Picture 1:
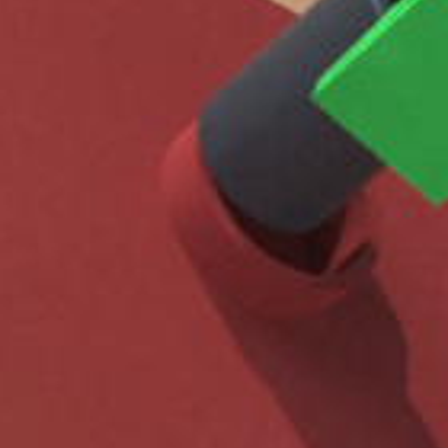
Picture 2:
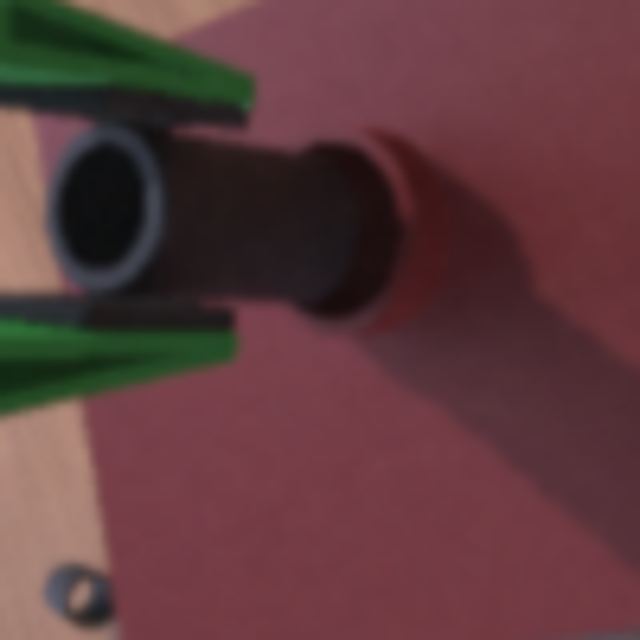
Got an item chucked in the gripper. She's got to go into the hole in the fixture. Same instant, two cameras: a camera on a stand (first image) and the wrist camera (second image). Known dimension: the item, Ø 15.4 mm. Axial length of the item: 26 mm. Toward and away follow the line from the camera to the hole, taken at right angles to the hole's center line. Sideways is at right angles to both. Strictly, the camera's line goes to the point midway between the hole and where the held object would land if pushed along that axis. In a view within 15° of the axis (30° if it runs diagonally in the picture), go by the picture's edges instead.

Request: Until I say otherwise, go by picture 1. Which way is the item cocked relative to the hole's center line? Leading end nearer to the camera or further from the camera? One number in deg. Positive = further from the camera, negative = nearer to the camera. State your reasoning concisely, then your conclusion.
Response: Leading end at (264,160)
10 mm back along its center line: (329,103)
If it were straight, that would be at (327,107)
The difference has a component of 4.2 px further from the camera
At about 7.04 px/mm, that's 4.2 / 7.04 = 0.6 mm
Its back end leans asin(0.6 / 10) = 3° that way, so its leading end points nearer to the camera
So: -3
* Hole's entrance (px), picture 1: (290,189)
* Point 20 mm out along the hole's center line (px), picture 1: (418,81)
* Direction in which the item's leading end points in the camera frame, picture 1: [-0.51, 0.59, 0.62]
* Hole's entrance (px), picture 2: (329,230)
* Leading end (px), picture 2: (297,228)
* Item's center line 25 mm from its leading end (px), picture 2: (111,208)
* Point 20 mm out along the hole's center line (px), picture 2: (185,228)
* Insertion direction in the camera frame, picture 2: [0.57, -0.01, 0.82]
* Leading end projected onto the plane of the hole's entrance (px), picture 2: (301,228)
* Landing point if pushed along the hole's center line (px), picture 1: (260,163)
